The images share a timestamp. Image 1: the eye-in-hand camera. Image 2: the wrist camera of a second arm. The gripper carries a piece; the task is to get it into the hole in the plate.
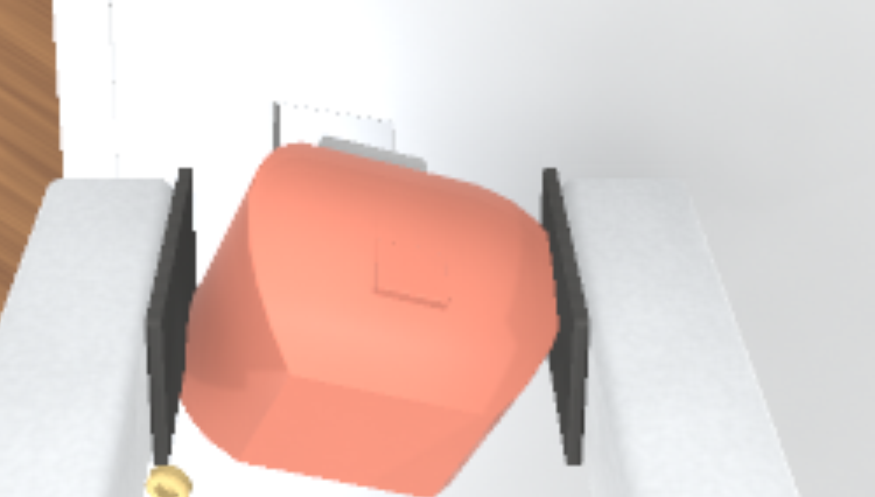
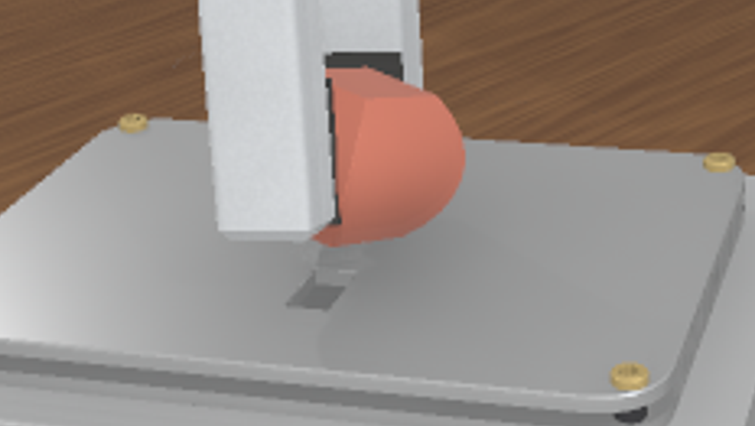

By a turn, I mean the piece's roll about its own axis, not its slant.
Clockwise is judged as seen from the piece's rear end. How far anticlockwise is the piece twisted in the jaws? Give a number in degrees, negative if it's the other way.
-20.3
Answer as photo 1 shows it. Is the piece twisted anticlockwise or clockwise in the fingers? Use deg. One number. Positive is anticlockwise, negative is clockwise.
-20.3
